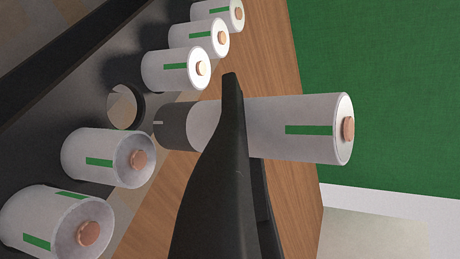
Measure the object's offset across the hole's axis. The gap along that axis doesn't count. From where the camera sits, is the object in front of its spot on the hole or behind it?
behind
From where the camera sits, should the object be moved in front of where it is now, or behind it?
in front
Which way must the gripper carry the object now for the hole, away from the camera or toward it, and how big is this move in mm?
Toward the camera, 4.6 mm.
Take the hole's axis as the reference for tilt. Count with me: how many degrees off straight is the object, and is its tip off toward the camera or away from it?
10 degrees, away from the camera.
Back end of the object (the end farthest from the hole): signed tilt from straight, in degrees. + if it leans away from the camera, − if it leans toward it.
-10°
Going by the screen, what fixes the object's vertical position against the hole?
Bring it higher
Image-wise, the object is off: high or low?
Low
